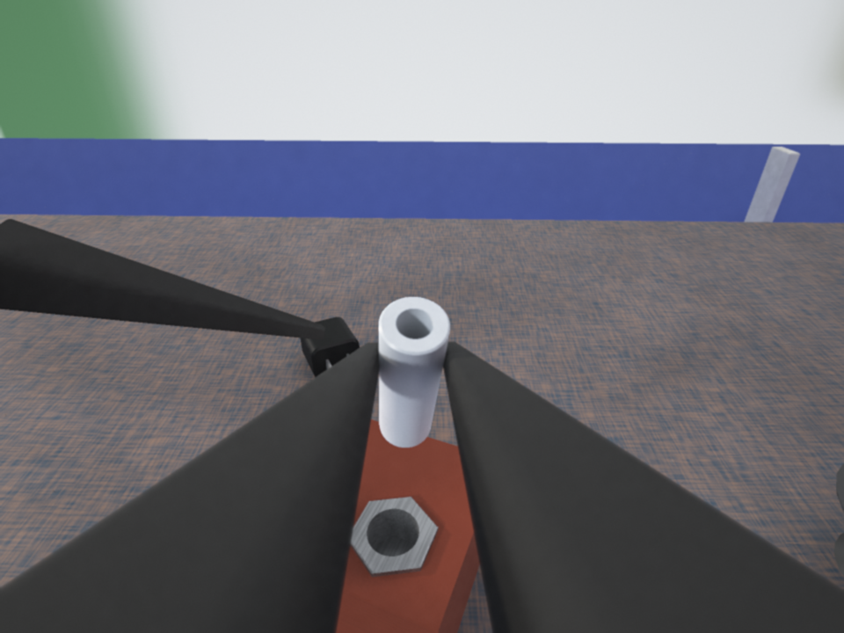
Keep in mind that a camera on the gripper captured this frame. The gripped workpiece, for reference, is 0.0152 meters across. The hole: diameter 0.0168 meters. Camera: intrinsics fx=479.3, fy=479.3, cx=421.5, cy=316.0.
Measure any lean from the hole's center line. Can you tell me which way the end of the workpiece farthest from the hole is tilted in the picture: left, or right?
Right

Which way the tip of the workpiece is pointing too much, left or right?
It points too much to the left.

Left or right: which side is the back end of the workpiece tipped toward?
Right

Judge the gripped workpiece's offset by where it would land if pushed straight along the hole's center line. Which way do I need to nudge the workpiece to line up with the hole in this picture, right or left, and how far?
Left, 5 mm

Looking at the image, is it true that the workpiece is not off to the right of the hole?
No

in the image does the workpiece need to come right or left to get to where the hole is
left

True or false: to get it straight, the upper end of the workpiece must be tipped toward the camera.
False

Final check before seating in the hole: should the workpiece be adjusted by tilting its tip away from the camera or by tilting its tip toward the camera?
It should be adjusted by tilting its tip 21° toward the camera.

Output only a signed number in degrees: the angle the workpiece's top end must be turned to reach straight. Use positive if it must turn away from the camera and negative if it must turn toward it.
21

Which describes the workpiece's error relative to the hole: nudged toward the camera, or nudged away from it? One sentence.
It's nudged away from the camera.

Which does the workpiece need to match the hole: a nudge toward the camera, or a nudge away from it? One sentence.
It needs a nudge toward the camera.
